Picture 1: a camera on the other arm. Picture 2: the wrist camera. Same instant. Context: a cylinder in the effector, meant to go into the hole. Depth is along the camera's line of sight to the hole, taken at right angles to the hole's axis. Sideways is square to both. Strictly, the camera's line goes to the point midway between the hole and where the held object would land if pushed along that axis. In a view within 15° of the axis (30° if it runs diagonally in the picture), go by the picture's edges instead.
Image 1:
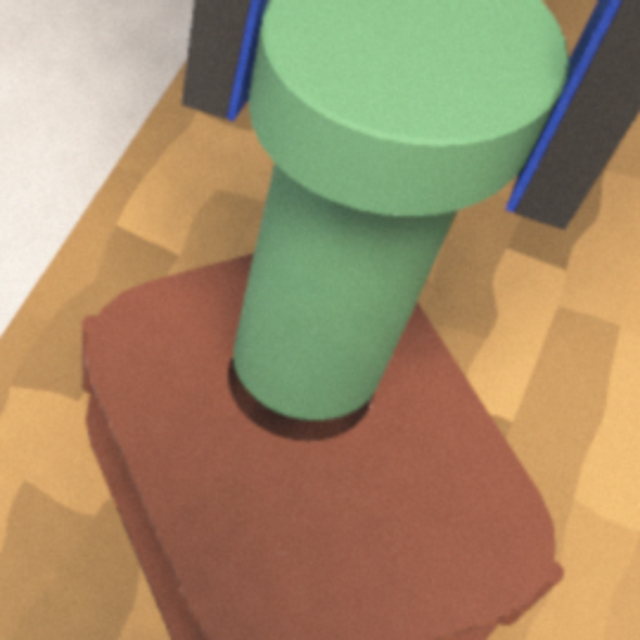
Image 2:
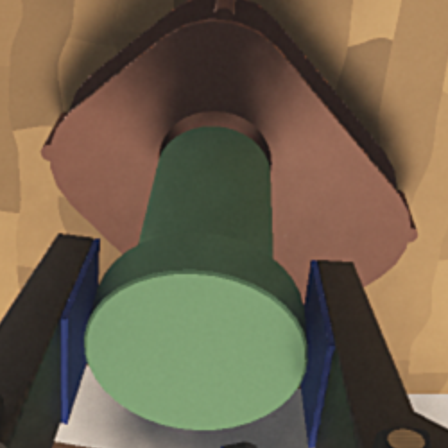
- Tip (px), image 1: [307, 357]
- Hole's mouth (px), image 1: [300, 379]
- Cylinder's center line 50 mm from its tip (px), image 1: [380, 139]
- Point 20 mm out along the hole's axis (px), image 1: [323, 312]
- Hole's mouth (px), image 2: [214, 162]
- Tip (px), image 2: [213, 177]
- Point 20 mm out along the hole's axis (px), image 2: [211, 203]
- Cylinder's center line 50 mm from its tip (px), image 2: [200, 303]
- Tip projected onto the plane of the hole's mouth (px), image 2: [214, 163]
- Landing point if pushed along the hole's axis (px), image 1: [300, 380]
